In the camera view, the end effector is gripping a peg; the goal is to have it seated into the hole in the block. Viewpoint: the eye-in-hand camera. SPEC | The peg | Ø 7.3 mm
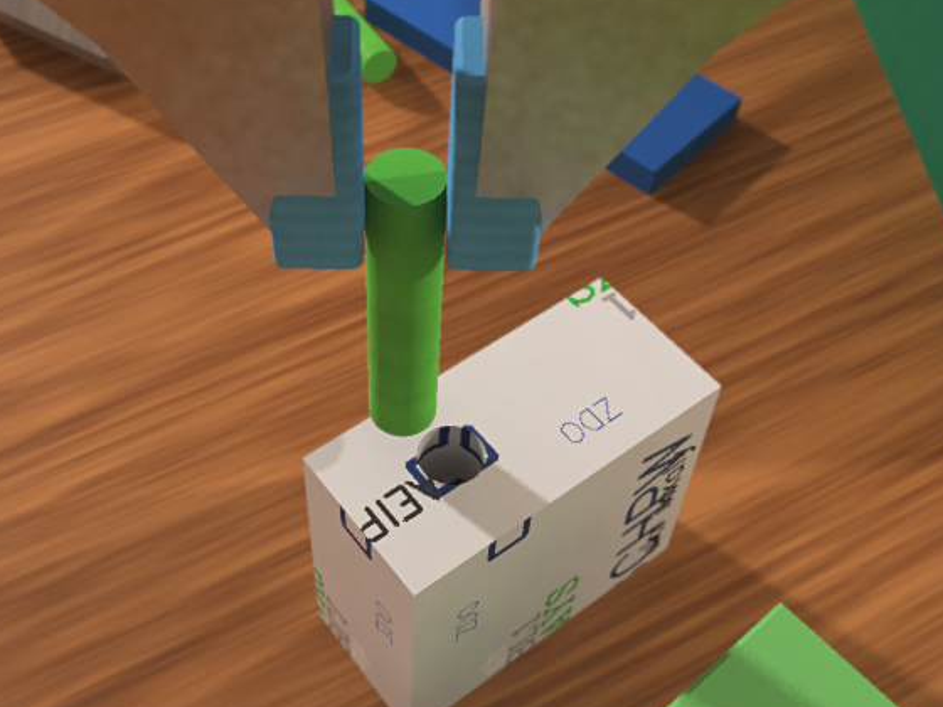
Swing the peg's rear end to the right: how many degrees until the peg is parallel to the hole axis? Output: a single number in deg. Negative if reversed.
-0.1
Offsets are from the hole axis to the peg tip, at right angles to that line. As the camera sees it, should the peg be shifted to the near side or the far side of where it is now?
the near side
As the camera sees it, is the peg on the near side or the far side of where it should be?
the far side
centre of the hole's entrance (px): (451, 454)
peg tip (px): (402, 408)
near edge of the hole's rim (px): (450, 484)
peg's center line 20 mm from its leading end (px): (404, 287)
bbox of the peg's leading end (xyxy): [369, 381, 436, 436]
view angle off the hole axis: 32.7°
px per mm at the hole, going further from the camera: 7.8
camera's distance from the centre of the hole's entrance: 14.0 cm
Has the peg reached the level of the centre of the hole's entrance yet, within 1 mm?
no
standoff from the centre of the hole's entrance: 4.6 mm
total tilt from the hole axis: 0.9°
